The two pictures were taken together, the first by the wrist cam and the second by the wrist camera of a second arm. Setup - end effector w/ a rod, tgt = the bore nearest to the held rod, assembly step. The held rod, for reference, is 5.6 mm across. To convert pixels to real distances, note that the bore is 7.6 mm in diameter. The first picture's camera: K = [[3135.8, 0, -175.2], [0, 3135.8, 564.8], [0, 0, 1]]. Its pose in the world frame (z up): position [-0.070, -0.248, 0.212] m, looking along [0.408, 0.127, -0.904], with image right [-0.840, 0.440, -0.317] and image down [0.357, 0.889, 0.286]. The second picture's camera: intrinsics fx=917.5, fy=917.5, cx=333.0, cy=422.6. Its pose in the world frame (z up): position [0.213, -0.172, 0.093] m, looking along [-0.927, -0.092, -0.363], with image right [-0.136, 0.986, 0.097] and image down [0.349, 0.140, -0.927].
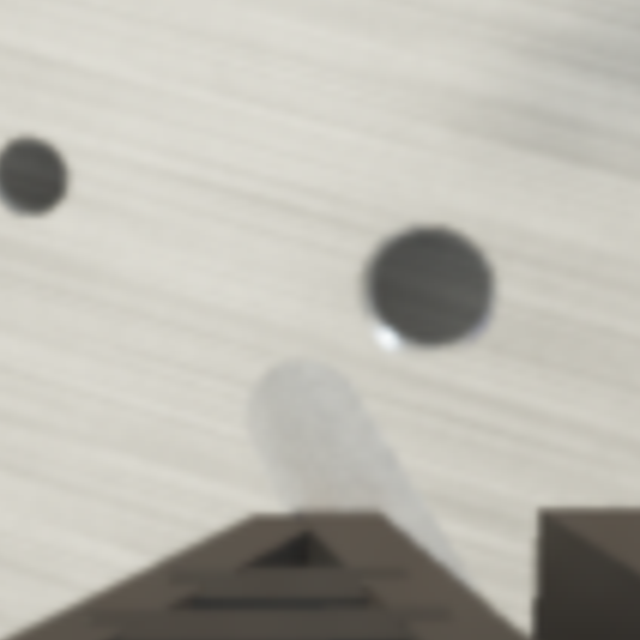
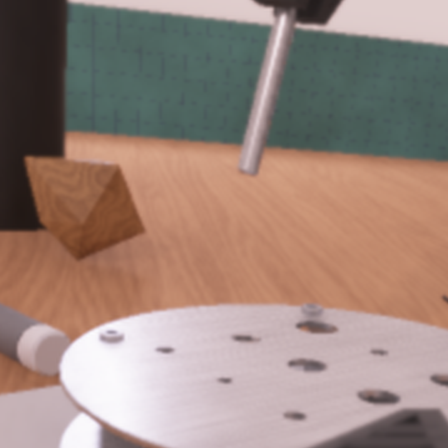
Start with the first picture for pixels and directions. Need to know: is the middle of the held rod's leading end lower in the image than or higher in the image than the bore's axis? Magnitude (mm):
higher, 3.2 mm

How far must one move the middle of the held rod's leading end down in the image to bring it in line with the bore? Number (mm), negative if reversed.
+3.2
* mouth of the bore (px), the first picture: (427, 291)
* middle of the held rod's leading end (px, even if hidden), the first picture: (300, 412)
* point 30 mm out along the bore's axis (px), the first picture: (346, 407)
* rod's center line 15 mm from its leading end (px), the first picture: (343, 494)
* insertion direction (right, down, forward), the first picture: [0.32, -0.29, 0.90]
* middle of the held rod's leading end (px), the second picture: (246, 174)
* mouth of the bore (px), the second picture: (246, 337)
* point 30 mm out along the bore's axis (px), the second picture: (253, 229)
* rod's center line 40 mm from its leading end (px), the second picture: (285, 20)
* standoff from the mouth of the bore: 43.8 mm
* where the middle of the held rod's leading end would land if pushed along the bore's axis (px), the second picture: (237, 335)
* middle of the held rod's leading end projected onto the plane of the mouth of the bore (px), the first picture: (428, 240)
